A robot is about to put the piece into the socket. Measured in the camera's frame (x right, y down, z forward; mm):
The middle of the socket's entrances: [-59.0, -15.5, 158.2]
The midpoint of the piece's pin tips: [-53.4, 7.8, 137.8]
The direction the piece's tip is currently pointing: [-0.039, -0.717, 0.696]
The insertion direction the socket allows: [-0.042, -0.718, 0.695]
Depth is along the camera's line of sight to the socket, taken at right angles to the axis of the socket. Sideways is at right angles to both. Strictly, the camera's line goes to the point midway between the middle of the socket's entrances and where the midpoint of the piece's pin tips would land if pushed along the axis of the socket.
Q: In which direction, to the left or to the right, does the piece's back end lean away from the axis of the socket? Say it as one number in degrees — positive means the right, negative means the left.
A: -0.2
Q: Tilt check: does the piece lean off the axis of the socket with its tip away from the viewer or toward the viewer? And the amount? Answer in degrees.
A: 0.0 deg
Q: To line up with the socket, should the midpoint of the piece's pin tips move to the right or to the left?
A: left
